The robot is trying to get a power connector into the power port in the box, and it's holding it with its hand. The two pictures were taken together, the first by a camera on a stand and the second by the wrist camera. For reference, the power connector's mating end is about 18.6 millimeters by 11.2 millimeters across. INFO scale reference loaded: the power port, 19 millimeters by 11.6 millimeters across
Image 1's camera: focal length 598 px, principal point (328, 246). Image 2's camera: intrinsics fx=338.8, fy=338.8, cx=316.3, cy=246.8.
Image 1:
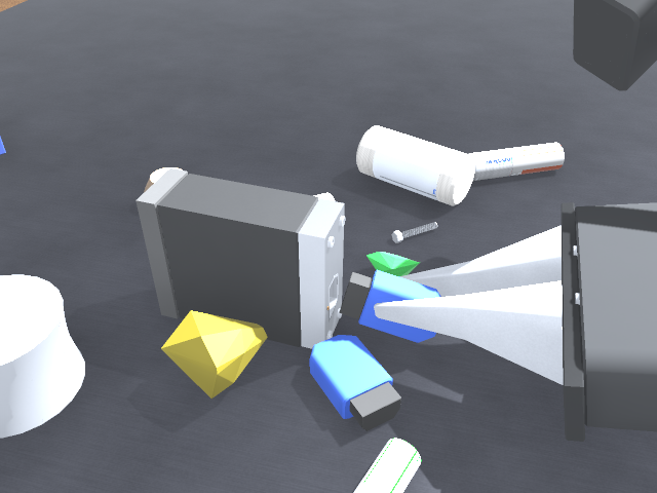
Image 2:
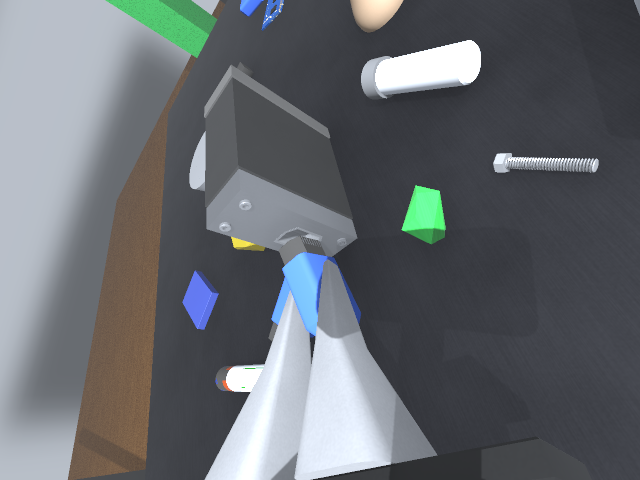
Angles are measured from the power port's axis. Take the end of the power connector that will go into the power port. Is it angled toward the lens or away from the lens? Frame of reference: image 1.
Toward the lens

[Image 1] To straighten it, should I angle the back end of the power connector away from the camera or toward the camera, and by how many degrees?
Toward the camera, 11.9 degrees

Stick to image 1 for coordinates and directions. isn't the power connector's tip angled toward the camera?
yes

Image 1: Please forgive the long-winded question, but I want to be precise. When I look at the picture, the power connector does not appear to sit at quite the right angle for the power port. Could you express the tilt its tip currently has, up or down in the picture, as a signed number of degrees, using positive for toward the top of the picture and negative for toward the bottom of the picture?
+5.5°

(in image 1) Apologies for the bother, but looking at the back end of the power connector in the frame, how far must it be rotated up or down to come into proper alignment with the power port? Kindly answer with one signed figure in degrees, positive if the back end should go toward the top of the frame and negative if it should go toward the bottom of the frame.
+5.5°

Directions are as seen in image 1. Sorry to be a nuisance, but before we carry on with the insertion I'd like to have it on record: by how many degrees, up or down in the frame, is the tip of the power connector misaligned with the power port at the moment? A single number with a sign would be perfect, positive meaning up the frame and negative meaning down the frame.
+5.5°

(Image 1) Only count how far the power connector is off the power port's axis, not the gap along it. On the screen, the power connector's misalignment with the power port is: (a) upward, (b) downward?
(a) upward

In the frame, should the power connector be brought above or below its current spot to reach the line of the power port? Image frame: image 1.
Below
